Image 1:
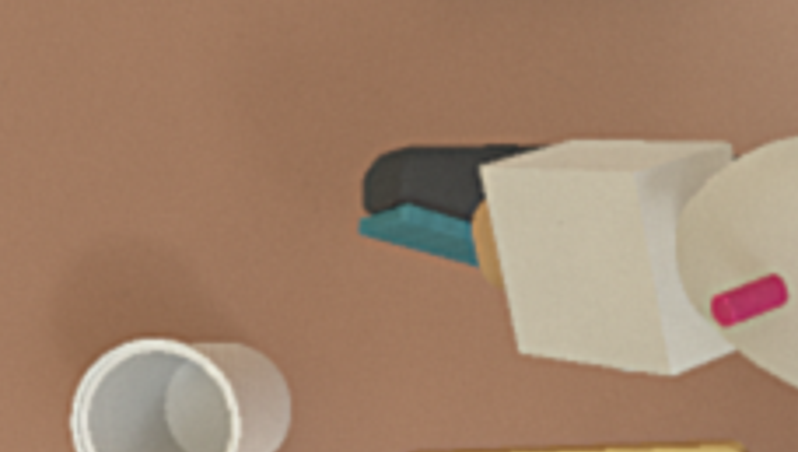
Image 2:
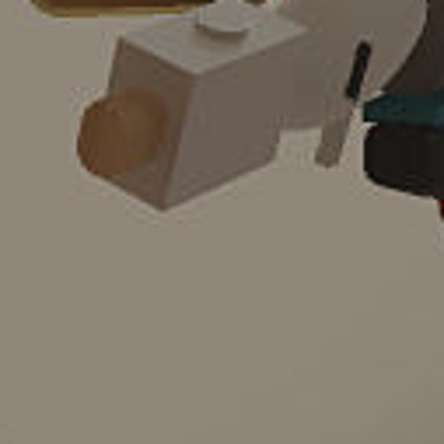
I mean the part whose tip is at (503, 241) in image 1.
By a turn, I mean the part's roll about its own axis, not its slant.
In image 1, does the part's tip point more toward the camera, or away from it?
Away

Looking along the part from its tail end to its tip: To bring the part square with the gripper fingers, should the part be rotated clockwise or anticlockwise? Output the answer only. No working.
Clockwise
